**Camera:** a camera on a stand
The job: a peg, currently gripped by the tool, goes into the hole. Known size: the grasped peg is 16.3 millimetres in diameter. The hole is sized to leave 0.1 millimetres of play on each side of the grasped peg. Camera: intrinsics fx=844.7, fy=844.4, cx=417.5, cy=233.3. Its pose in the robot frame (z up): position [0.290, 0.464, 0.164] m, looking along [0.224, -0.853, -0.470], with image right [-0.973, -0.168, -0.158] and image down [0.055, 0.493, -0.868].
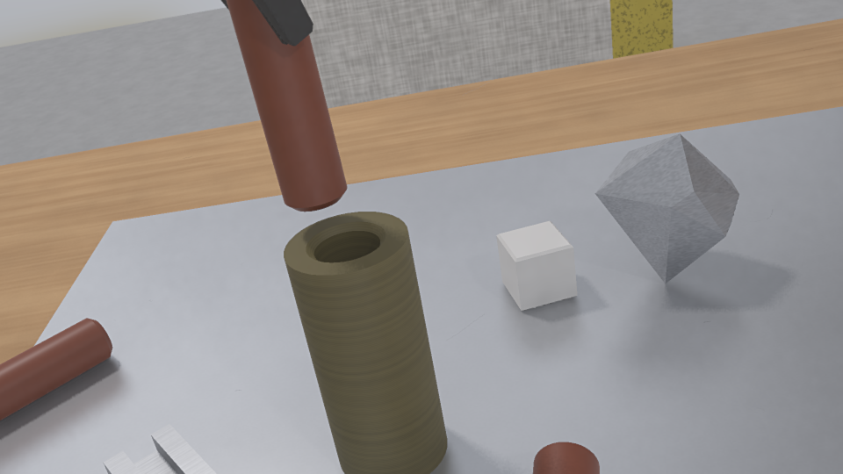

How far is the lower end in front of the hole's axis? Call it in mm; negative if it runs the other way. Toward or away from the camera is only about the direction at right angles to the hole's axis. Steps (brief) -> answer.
Lower end at (317, 201), hole at (345, 241)
Gap along the axis ≈ 7.0 mm
Pushed straight in, it lands at (323, 225)
Its miss has a component of 20.6 px away from the viewer
Scale that way ≈ 1.8 px/mm
Offset = 20.6 / 1.8 = 11.4 mm
Answer: -11.4
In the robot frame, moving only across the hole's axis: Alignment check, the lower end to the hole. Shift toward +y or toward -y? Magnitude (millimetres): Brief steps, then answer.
Move to the right ≈ 4.5 mm, along [-0.93, -0.36, 0.00]
Move away from the viewer ≈ -11.5 mm, along [0.36, -0.93, 0.00]
y: 4.5 × -0.36 + -11.5 × -0.93 = 9.1 mm
Answer: 9.1 mm +y
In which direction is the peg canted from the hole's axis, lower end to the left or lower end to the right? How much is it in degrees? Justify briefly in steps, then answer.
Lower end at (317, 201)
30 mm back along its center line: (287, 87)
If it were straight, that would be at (290, 88)
The difference has a component of 3.0 px to the left
At about 4.24 px/mm, that's 3.0 / 4.24 = 0.7 mm
Its rear end leans asin(0.7 / 30) = 1° that way, so its lower end points to the right
Answer: 1° right
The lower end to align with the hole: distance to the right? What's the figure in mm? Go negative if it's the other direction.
4.5
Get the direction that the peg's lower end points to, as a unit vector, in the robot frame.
[-0.04, 0.05, -1.00]
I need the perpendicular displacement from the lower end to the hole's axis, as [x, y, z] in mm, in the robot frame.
[-8.3, 9.1, 0.0]
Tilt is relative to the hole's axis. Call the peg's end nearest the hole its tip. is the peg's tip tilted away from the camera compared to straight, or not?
no
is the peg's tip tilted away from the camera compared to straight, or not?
no
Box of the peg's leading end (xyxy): [293, 190, 341, 211]
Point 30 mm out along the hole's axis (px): (319, 128)
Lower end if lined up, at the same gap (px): (340, 216)
